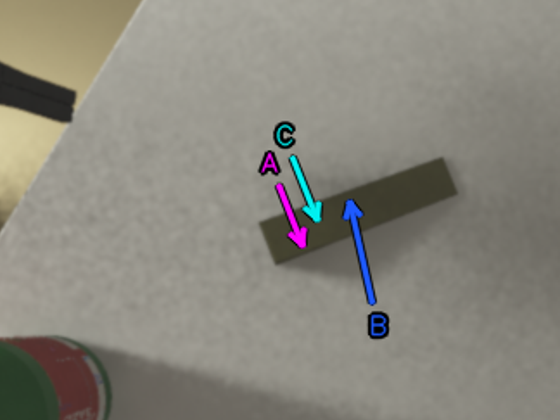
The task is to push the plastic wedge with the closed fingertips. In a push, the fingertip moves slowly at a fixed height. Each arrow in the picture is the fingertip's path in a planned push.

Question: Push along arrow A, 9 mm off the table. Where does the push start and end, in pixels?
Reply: From [279, 186] to [302, 244]

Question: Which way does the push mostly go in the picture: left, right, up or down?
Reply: down

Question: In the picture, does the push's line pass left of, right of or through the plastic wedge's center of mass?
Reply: Left of it

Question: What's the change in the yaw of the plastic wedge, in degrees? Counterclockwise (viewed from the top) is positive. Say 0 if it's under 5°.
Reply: 25
